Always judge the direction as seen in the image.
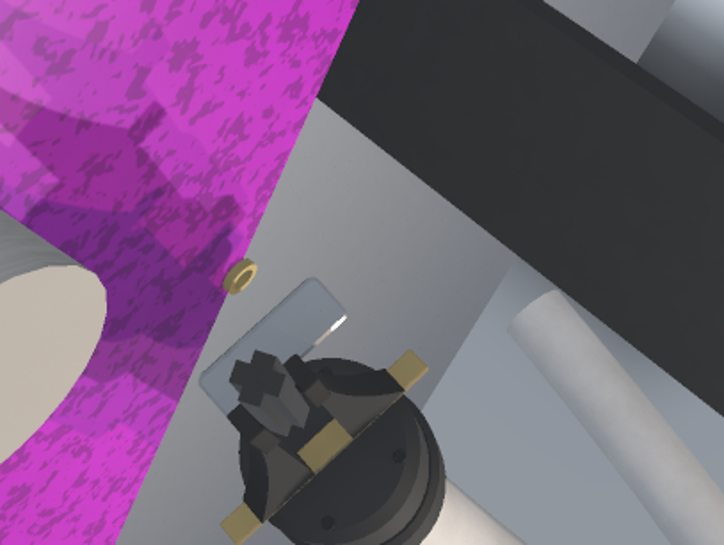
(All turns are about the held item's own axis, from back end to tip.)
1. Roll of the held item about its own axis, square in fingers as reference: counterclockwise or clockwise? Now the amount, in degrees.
counterclockwise, 31 degrees
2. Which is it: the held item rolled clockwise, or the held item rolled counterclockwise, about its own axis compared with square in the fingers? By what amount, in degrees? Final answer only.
counterclockwise, 31 degrees
